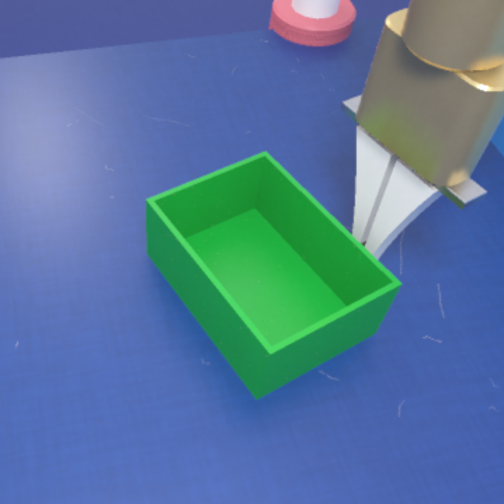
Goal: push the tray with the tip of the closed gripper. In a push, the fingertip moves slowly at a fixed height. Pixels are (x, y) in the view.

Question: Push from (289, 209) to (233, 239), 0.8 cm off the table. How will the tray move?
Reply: It slides, and turns counterclockwise by about 20° (seen from above).
